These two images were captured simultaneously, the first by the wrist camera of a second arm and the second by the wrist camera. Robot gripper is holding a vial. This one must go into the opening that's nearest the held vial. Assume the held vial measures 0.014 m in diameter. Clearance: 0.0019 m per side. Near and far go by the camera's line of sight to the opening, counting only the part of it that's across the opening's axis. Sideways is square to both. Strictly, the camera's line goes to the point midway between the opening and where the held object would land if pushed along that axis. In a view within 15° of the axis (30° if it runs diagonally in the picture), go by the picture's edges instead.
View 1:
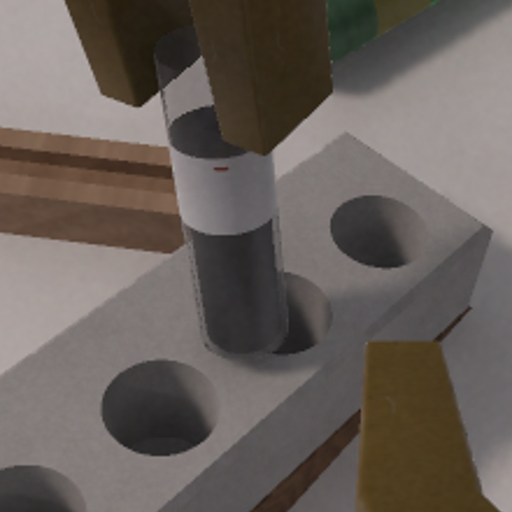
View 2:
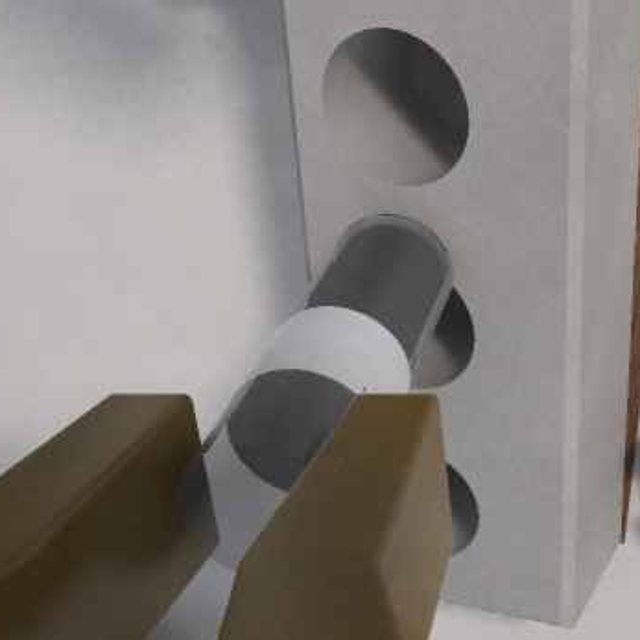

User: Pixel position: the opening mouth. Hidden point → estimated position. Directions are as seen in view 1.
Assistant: (279, 311)
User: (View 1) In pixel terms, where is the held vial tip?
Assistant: (245, 334)
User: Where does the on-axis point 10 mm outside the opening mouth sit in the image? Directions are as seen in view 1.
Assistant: (283, 271)
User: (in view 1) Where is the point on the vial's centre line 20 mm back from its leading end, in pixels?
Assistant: (232, 233)
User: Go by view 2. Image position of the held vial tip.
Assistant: (395, 265)
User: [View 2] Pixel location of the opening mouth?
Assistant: (407, 324)
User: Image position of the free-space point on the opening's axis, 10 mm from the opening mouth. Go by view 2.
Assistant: (368, 359)
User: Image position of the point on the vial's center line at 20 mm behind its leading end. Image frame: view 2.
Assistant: (352, 346)
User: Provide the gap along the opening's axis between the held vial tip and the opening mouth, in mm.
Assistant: 1.6
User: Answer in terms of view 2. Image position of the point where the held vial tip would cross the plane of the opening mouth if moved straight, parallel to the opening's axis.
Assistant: (401, 260)
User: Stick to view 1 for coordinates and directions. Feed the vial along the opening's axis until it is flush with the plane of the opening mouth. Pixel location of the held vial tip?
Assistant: (244, 340)
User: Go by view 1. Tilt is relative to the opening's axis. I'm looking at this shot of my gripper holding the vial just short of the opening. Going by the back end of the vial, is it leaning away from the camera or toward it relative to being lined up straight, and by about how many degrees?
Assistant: Away from the camera, 10°
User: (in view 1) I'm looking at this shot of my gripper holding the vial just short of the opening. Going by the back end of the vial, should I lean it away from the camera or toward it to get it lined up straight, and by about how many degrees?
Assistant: Toward the camera, 10°
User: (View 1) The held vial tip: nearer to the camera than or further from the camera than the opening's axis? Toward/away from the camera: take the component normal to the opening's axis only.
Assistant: nearer
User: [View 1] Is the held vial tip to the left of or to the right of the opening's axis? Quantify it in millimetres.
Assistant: 5.0 mm left
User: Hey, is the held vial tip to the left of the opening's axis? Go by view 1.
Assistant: yes
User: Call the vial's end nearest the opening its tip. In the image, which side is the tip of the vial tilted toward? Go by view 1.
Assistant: Right
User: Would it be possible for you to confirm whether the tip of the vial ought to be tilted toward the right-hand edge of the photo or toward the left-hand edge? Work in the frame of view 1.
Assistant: It ought to be tilted toward the left-hand edge.
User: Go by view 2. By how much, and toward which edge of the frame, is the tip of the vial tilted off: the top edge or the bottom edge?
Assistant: 11° toward the top edge
